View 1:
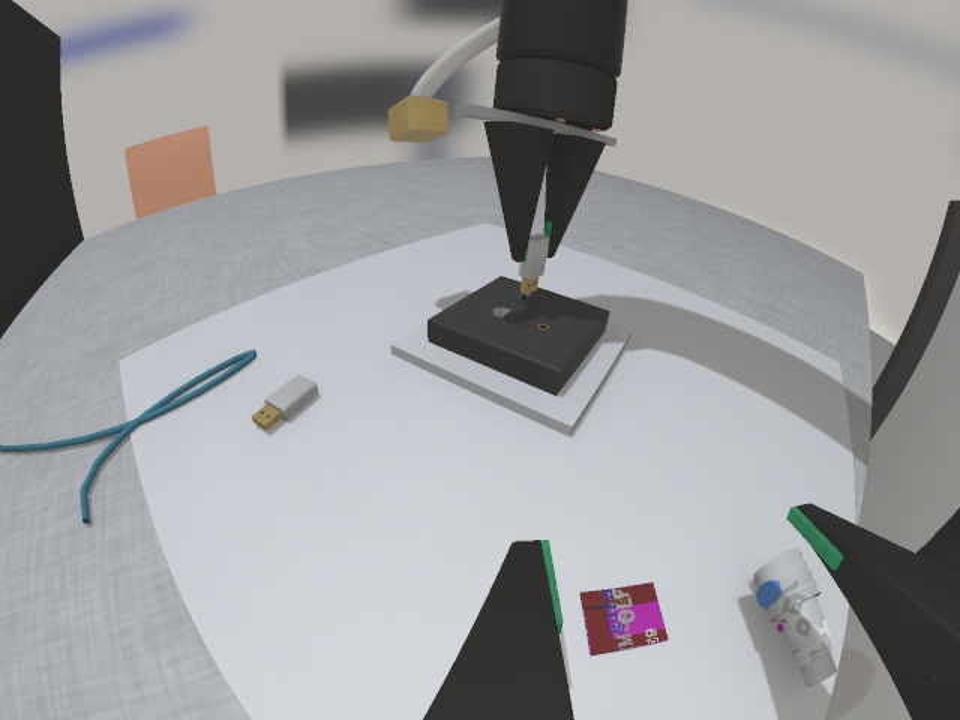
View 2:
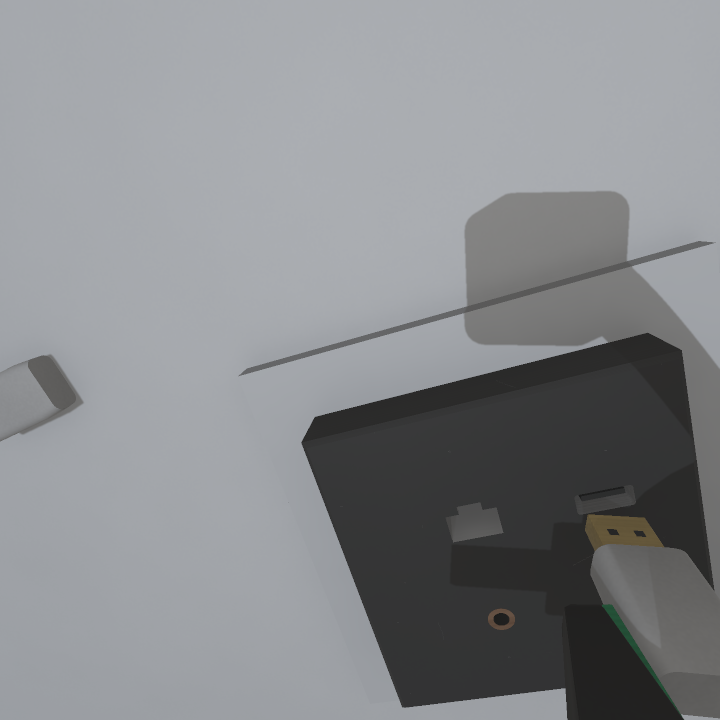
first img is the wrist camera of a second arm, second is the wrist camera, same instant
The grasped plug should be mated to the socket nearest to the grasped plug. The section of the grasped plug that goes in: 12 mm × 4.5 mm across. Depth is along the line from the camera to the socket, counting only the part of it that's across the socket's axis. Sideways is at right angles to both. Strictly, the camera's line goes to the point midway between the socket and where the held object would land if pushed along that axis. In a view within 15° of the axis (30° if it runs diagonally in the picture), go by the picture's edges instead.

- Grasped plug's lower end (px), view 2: (614, 523)

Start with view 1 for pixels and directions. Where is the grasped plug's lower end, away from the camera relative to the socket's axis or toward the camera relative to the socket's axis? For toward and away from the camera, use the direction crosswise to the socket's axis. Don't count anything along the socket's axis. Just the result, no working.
Toward

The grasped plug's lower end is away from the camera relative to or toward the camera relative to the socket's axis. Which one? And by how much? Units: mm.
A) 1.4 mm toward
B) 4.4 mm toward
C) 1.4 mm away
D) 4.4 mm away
A
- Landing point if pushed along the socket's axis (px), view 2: (606, 511)
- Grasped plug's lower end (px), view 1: (528, 290)
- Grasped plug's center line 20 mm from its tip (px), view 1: (532, 263)
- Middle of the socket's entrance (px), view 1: (523, 295)
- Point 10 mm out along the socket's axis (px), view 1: (525, 282)

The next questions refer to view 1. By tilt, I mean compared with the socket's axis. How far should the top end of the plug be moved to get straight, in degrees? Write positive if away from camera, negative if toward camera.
+2°

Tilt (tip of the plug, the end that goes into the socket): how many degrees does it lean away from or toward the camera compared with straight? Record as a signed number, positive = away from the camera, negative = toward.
2°
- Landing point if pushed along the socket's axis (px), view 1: (527, 297)
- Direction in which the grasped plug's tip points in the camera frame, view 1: [-0.08, 0.79, 0.61]

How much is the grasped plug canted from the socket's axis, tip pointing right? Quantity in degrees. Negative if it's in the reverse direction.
-2

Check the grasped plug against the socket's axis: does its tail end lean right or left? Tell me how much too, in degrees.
2° right

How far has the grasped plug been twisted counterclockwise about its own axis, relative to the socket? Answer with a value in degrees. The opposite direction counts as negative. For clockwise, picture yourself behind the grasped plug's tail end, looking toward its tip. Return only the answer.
-17

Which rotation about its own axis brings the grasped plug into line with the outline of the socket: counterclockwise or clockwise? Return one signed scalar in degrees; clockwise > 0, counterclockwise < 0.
-17
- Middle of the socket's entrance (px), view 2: (604, 500)

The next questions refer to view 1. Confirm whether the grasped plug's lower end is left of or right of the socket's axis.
Right
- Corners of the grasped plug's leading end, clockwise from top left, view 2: (587, 513), (644, 516), (640, 533), (584, 530)
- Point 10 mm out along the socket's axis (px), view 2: (622, 527)
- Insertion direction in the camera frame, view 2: [0.11, -0.30, 0.95]

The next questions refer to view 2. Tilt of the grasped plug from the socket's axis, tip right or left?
Right

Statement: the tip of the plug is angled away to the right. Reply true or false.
true
